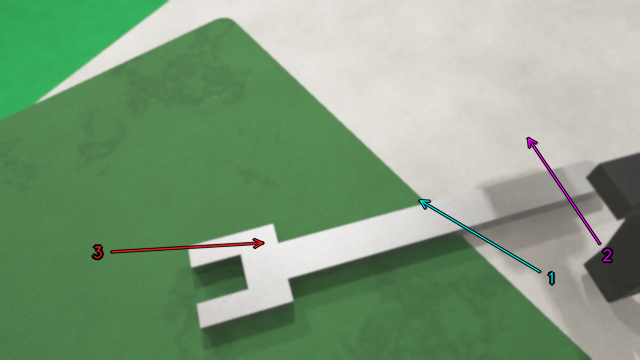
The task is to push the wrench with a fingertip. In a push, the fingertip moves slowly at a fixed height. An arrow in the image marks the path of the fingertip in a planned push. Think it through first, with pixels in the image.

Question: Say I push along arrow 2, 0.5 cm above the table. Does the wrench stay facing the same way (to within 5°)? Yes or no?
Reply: Center of mass: (393, 234)
Path: (599, 243) to (528, 138)
Looking along the push, its line passes 8.1 cm right of the center of mass.
Pushing on the right turns it counterclockwise.
Answer: No
